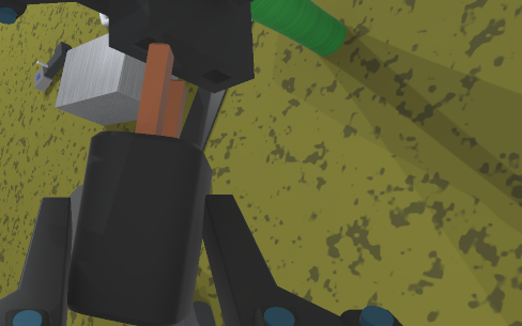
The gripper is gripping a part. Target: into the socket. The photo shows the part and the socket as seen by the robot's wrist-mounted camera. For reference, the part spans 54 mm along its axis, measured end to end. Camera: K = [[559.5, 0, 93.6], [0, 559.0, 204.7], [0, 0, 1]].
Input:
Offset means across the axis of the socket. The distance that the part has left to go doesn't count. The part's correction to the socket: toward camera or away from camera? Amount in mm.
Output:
Away from camera, 4 mm.

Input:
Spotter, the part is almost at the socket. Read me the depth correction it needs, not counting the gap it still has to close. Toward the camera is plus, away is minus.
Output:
-4 mm

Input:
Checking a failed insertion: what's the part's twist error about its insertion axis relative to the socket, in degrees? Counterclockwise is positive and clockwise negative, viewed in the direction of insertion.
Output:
-33.5°

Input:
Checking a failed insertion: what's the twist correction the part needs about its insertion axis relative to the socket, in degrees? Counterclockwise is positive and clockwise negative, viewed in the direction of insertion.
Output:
33.5°

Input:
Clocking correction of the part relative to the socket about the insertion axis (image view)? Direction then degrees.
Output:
CCW 33.5 deg

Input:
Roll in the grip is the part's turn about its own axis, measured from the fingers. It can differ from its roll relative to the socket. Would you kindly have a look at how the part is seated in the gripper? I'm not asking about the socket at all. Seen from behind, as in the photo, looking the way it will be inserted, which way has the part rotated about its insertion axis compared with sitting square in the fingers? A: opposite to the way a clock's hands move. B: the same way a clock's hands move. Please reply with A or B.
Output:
A

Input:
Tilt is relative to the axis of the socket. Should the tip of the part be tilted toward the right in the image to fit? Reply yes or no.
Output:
no

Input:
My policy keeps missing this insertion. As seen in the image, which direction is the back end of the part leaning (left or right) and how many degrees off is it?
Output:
Left, 10.0 degrees

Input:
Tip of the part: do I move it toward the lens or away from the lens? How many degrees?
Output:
Away from the lens, 7.2°

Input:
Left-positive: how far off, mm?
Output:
3 mm

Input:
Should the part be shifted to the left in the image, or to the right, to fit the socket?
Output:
It should be shifted to the right.
